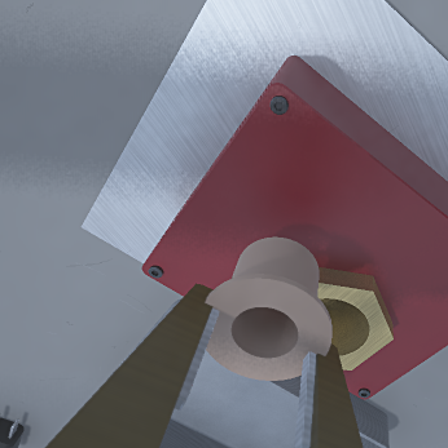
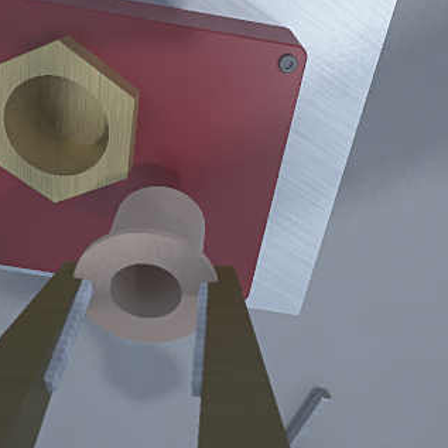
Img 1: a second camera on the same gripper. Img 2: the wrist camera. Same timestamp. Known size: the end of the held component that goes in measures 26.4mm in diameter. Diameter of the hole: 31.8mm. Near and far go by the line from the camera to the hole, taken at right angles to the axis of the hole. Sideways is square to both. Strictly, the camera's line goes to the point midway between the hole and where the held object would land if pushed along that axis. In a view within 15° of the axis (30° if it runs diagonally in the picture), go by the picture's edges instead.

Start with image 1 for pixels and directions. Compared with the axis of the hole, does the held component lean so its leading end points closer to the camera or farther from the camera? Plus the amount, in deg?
Farther, 4.3°

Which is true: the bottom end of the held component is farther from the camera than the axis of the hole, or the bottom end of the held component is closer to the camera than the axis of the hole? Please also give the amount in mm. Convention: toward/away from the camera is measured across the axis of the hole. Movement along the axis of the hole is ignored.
Closer, 35.1 mm

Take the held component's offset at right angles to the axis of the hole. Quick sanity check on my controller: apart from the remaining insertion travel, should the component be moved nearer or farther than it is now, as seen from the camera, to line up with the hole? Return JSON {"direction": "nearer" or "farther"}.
{"direction": "farther"}
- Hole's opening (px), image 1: [328, 328]
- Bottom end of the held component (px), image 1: [278, 272]
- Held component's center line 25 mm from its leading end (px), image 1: [266, 324]
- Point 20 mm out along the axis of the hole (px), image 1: [325, 369]
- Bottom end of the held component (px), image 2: [160, 224]
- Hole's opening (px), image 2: [56, 127]
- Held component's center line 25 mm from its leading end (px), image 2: [148, 281]
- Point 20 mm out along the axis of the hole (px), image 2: [31, 152]
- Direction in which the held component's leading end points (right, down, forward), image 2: [0.04, -0.51, 0.86]
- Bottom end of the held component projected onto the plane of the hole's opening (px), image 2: [166, 203]
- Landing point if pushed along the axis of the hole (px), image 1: [284, 249]

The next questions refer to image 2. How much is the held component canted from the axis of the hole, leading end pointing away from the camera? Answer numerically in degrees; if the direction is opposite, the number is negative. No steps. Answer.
-3.8

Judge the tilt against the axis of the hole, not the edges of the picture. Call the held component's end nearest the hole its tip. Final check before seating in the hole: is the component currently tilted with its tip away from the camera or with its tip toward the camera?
It is tilted with its tip 3.8° toward the camera.

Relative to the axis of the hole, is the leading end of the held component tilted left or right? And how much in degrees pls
Left, 2.5°
